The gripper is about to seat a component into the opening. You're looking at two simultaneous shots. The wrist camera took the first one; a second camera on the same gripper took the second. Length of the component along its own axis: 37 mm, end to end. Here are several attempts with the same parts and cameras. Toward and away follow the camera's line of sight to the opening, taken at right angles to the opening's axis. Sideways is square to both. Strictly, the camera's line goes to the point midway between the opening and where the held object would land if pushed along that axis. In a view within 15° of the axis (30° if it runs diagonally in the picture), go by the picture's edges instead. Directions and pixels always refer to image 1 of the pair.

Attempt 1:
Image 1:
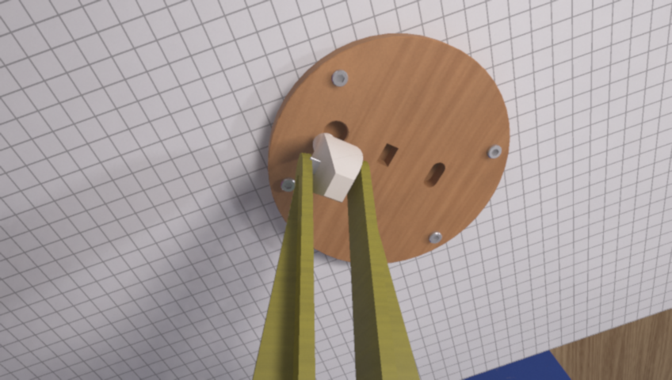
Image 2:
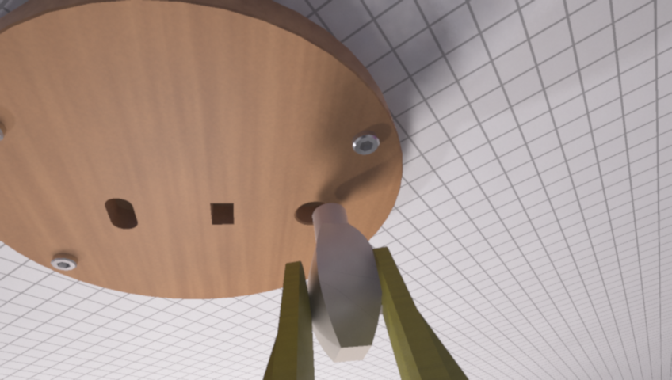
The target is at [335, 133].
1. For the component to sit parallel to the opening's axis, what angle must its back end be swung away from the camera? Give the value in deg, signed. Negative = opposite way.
0

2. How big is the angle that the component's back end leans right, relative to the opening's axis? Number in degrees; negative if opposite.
0
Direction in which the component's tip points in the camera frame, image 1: [-0.15, -0.47, 0.87]

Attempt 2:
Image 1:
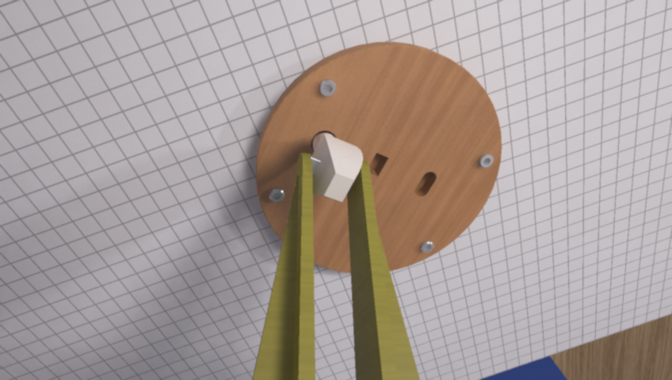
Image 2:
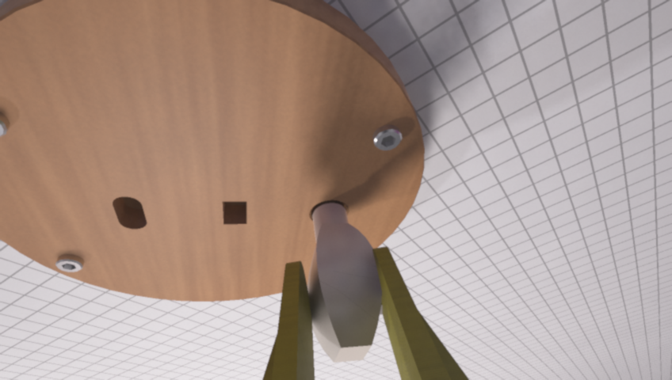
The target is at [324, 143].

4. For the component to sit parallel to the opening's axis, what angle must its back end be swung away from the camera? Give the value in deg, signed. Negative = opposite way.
0

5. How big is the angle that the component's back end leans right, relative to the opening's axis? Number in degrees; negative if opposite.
0
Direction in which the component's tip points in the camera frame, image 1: [-0.15, -0.47, 0.87]

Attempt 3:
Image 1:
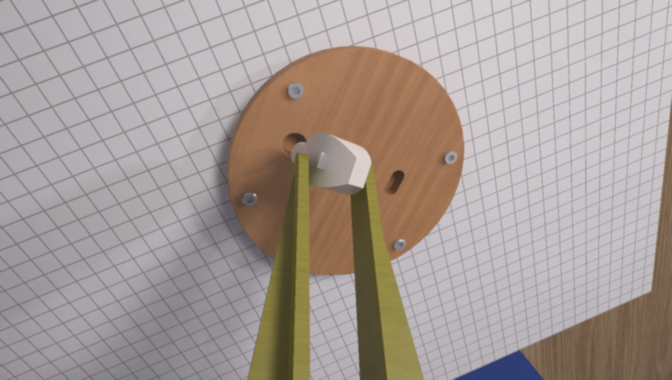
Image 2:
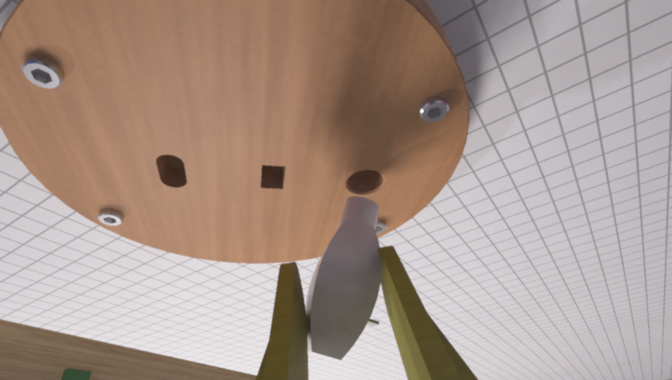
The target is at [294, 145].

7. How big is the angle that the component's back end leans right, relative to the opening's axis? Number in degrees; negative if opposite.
+23
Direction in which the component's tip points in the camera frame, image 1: [-0.57, -0.24, 0.78]

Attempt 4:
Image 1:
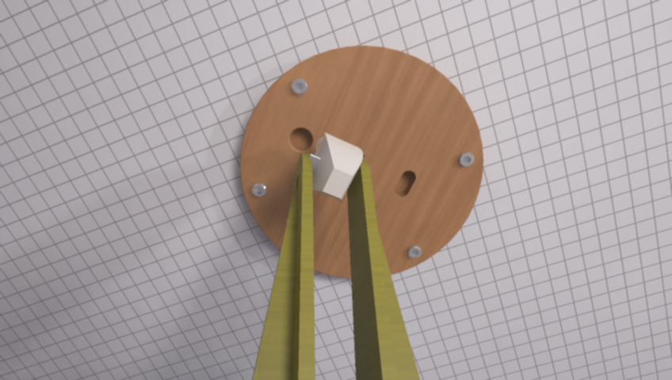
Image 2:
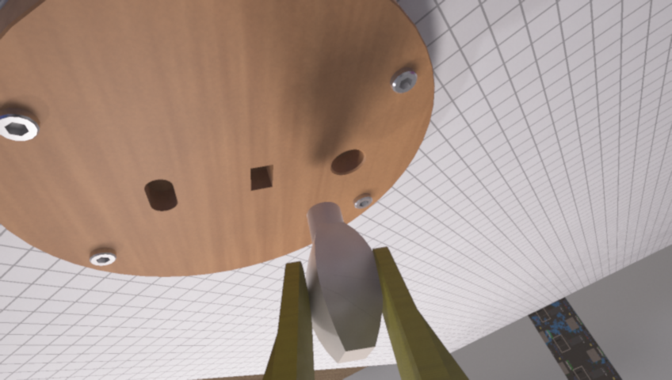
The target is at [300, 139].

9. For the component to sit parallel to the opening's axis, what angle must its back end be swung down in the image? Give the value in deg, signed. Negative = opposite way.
-4

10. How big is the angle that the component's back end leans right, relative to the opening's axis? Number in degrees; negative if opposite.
+7
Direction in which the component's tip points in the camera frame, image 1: [-0.11, -0.40, 0.91]

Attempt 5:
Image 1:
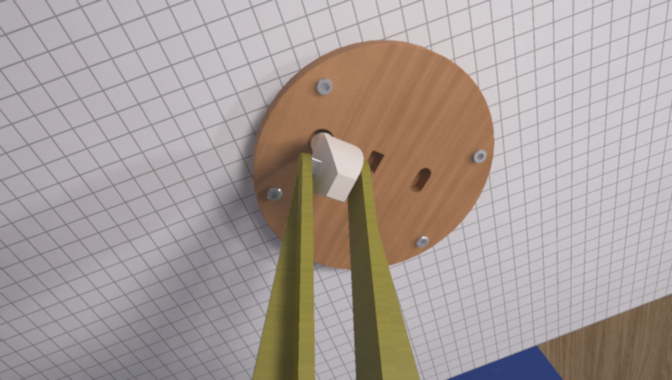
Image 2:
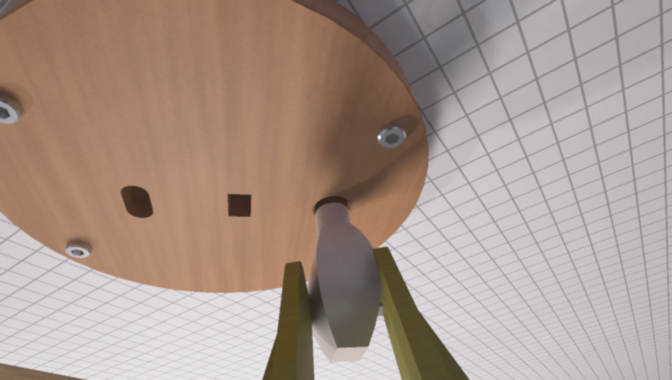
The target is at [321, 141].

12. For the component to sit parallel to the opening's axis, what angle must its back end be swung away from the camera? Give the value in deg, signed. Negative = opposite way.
0

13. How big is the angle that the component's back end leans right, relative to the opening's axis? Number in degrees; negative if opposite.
0
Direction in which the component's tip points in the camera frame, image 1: [-0.19, -0.48, 0.86]
